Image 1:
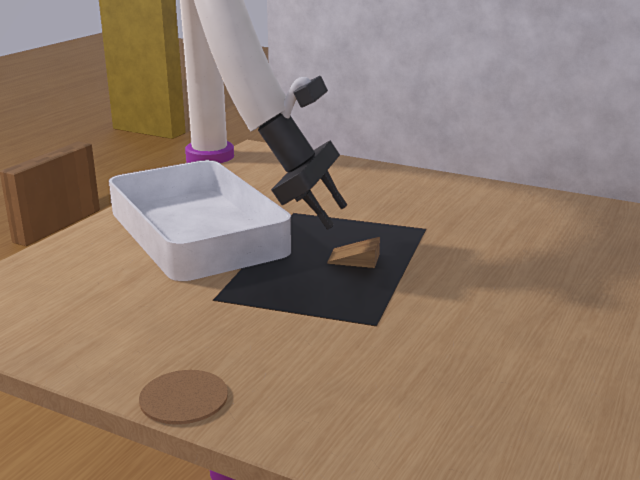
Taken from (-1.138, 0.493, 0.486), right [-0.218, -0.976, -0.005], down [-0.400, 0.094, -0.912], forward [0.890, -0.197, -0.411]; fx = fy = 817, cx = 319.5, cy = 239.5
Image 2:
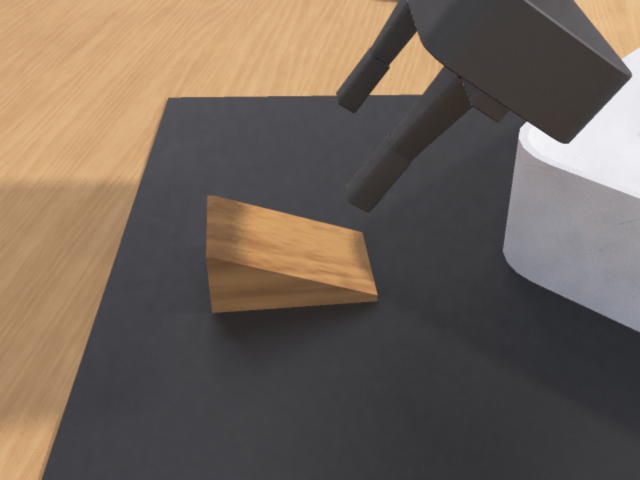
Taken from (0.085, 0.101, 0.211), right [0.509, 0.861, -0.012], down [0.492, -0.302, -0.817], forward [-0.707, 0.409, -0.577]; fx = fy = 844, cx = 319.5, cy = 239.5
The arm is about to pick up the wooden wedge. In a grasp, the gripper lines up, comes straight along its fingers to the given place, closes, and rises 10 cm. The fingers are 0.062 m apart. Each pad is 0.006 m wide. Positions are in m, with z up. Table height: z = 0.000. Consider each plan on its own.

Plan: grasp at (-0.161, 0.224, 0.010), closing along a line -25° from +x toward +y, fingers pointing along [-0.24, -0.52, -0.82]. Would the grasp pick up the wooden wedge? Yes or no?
Yes

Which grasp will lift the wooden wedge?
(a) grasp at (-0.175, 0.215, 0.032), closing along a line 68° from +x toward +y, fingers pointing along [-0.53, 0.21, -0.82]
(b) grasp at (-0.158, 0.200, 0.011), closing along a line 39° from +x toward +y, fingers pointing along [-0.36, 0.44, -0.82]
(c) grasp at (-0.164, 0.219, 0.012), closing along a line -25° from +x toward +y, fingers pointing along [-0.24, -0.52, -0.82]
(c)

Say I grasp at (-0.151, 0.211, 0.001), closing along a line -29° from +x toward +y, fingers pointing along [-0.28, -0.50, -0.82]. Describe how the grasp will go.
A finger hits the wooden wedge on the way in.

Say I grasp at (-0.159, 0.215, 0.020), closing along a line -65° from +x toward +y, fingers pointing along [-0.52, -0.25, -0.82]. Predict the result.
It slips out as the fingers close.

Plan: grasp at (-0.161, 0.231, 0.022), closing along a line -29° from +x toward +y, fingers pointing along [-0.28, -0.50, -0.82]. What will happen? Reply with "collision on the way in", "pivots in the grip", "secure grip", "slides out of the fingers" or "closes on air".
closes on air

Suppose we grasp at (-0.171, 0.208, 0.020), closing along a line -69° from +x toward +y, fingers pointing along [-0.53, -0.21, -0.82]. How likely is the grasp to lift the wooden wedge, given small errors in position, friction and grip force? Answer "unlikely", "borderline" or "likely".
unlikely
